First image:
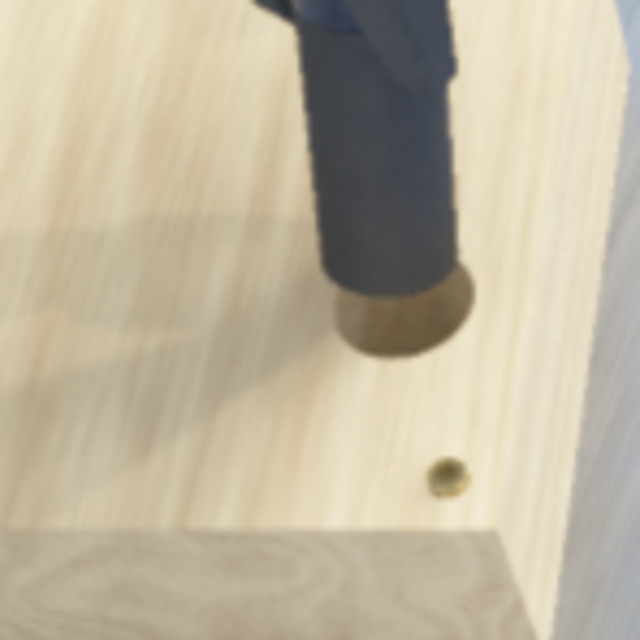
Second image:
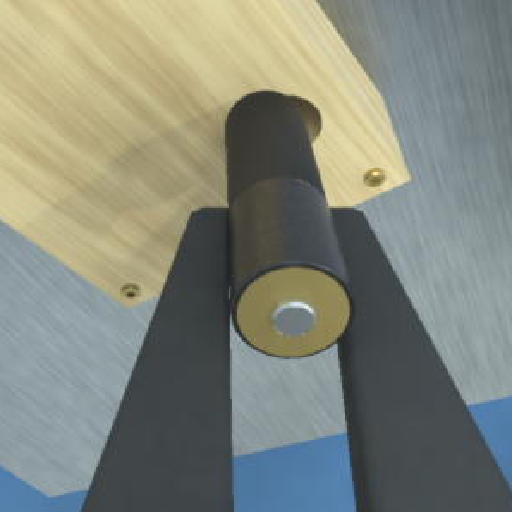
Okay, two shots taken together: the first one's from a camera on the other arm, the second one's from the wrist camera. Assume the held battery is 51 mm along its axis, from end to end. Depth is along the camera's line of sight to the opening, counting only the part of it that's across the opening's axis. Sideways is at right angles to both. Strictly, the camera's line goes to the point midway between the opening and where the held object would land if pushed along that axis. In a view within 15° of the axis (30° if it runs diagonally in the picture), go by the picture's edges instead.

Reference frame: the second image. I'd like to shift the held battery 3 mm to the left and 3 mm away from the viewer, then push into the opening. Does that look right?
Not yet. That move goes the wrong way. Swing the held battery's tail end 16 deg away from the viewer, pivoting on its tip. Shift the held battery 3 mm to the right and 3 mm away from the viewer. Then guide it straight in.
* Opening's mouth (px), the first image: (404, 301)
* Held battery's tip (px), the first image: (390, 259)
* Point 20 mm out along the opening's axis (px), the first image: (355, 172)
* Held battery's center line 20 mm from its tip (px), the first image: (376, 93)
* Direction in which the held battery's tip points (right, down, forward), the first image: [-0.07, 0.75, 0.66]
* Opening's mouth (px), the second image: (281, 126)
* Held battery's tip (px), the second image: (264, 126)
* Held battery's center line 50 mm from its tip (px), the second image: (293, 314)
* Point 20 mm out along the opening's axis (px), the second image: (295, 208)
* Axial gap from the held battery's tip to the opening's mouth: 2 mm
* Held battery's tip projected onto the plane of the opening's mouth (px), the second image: (263, 118)
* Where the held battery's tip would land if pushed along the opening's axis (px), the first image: (395, 273)
